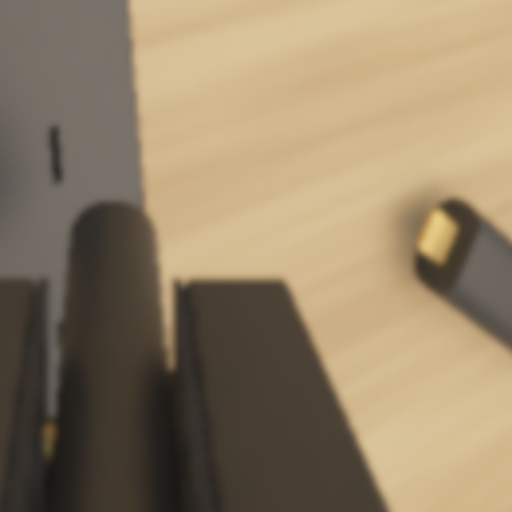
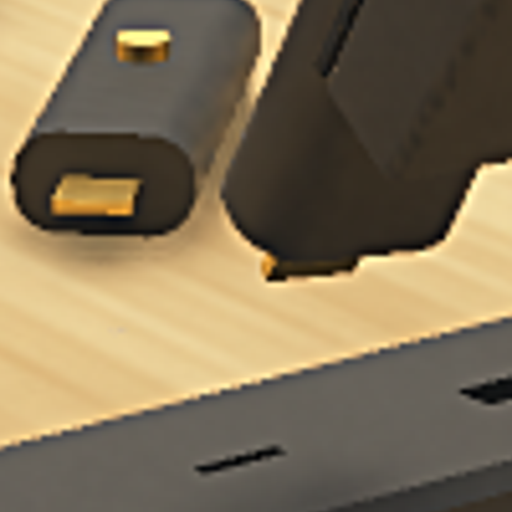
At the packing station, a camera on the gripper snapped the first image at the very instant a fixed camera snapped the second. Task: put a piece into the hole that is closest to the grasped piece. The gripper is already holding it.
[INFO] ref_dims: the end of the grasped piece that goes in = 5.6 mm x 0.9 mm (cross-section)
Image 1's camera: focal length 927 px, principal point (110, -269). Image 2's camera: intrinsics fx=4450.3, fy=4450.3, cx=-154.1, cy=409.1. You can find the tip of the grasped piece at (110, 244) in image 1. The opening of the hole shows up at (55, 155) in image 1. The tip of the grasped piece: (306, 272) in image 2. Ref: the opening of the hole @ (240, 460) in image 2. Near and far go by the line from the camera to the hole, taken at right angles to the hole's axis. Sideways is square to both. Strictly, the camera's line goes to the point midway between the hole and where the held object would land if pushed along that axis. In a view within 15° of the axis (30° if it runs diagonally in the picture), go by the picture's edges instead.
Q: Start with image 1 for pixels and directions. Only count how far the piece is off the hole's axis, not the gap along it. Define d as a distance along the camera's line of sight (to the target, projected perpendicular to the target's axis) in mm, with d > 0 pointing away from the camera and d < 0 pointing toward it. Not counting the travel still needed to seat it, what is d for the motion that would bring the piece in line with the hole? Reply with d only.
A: -3.2

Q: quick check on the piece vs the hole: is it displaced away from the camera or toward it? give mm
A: away from the camera, 3.2 mm
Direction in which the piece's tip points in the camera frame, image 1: [0.00, 0.00, 1.00]

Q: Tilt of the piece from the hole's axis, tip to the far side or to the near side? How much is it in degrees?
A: Far side, 23°

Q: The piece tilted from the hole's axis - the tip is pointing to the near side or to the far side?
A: Far side
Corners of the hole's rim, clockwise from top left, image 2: (191, 468), (275, 446), (288, 452), (203, 474)

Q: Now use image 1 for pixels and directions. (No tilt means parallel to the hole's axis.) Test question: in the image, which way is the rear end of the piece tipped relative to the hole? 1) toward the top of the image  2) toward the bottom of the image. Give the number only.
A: 2

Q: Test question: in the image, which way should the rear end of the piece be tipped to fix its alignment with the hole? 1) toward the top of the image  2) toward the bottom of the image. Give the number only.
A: 1
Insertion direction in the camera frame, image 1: [-0.52, 0.02, 0.86]
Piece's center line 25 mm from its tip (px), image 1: (110, 459)
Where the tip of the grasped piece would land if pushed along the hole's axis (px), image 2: (304, 444)
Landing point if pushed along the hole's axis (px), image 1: (58, 198)
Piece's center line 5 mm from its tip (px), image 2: (334, 210)
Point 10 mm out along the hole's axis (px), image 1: (106, 195)

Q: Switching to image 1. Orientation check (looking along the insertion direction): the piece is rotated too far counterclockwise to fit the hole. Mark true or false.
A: False

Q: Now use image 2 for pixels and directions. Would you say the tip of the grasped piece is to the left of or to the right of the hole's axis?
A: Right

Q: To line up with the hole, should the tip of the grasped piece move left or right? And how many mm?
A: Left, 3.6 mm

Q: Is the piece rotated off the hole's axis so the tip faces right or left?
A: Left

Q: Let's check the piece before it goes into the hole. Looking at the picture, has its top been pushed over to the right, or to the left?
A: Right
